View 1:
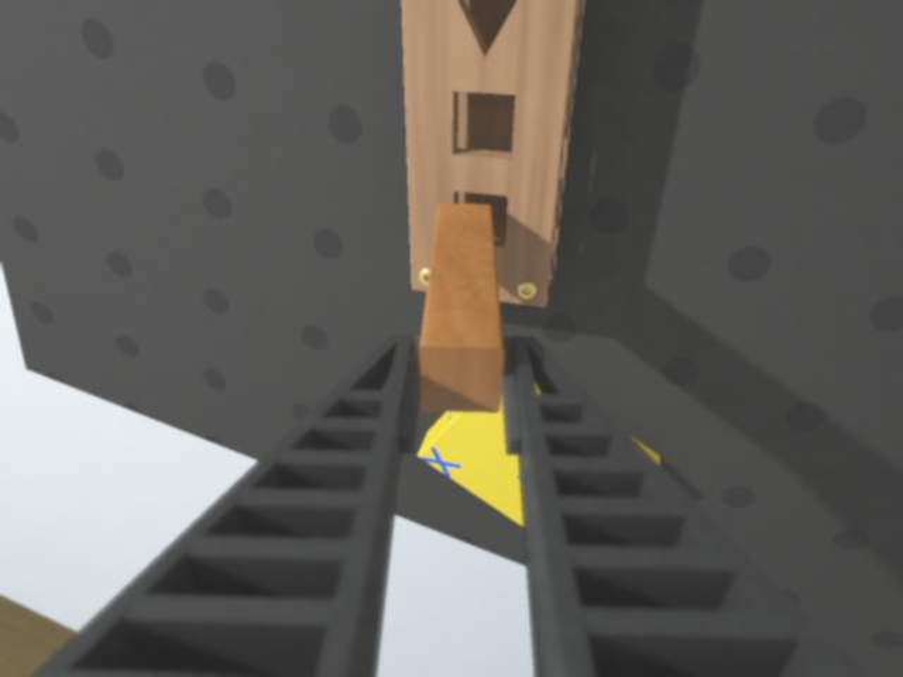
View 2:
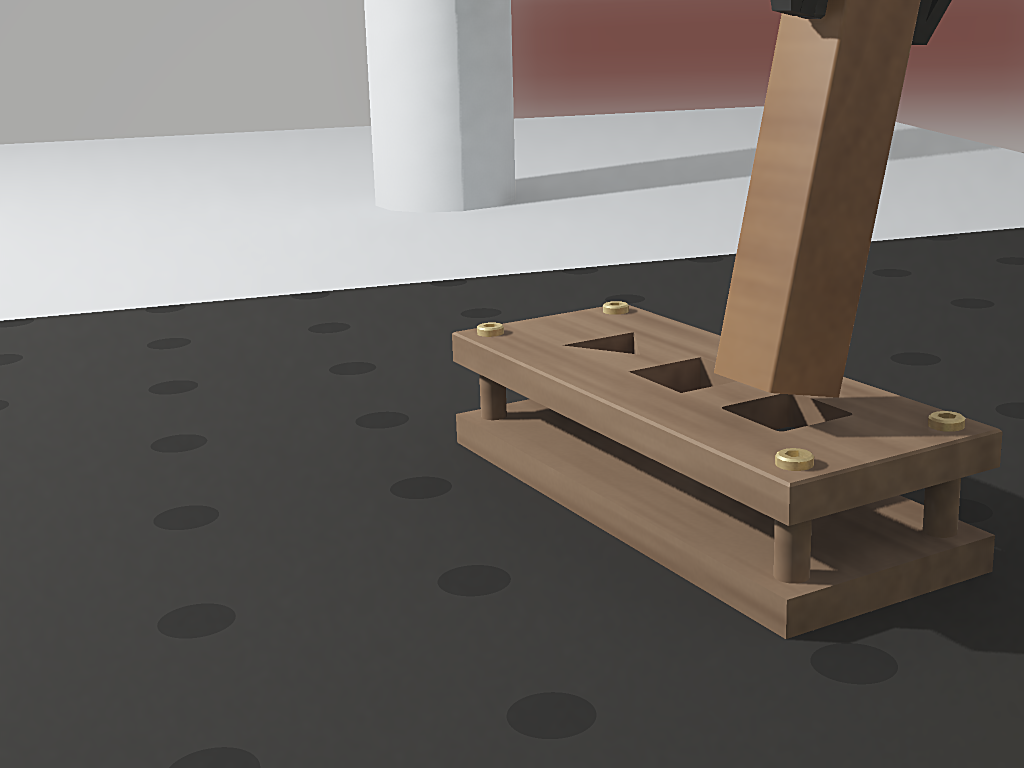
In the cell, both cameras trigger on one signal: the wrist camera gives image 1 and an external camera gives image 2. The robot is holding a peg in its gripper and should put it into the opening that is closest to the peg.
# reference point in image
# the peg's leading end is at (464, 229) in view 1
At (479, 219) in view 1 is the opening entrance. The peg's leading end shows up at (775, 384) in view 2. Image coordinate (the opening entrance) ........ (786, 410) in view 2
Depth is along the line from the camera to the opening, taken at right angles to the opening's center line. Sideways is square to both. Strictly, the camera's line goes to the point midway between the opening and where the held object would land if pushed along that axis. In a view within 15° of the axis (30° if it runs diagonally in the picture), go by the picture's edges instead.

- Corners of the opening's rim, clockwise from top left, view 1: (453, 190), (508, 196), (505, 247), (453, 241)
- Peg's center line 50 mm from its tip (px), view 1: (462, 331)
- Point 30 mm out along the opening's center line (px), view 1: (450, 269)
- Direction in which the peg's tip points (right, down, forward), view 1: [0.03, -0.54, 0.84]
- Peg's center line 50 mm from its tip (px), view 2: (842, 47)
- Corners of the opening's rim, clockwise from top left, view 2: (718, 407), (791, 391), (855, 414), (780, 432)
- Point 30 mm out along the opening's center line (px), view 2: (790, 215)
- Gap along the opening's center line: 0.0049 m
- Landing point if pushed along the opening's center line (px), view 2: (775, 416)
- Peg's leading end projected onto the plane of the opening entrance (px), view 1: (468, 222)

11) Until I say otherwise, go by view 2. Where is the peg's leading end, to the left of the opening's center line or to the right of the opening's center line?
Left

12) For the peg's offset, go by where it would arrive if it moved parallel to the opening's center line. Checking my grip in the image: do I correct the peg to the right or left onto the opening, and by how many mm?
Right, 1.6 mm

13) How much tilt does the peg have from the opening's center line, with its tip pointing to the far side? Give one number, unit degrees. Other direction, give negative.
-9

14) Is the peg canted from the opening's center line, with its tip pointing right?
No

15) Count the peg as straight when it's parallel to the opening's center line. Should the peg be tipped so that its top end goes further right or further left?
left

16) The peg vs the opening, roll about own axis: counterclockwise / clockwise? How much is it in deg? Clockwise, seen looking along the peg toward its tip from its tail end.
0 deg

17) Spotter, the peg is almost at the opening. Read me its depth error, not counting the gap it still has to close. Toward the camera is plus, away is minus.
+2.7 mm

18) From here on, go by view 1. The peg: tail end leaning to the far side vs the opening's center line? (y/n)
No

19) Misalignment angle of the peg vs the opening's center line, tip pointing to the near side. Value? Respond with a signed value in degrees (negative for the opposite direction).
-7
